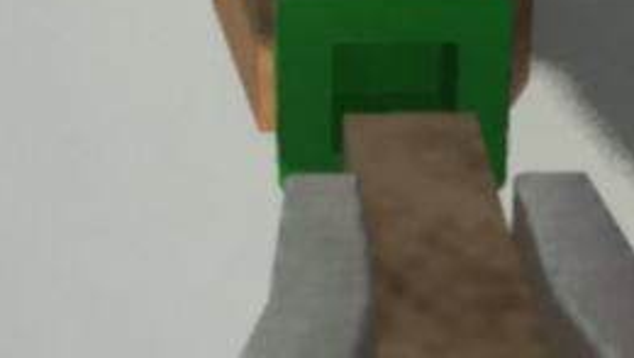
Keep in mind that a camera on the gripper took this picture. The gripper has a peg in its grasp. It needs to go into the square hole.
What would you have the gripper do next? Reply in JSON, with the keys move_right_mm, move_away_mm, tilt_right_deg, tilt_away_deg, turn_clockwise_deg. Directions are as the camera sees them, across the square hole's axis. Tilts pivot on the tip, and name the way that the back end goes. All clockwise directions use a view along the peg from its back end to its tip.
{"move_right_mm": 0.1, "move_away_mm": 0.0, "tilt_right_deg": 0, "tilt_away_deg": 0, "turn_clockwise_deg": 0}
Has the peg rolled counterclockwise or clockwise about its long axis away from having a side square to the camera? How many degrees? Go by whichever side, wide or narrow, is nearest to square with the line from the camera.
clockwise, 11°
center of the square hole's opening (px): (394, 98)
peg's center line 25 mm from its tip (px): (441, 336)
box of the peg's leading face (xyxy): [343, 112, 474, 225]
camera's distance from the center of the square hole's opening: 16.6 cm
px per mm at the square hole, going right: 9.0
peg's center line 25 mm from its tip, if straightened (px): (442, 338)
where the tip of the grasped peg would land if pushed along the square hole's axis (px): (393, 98)
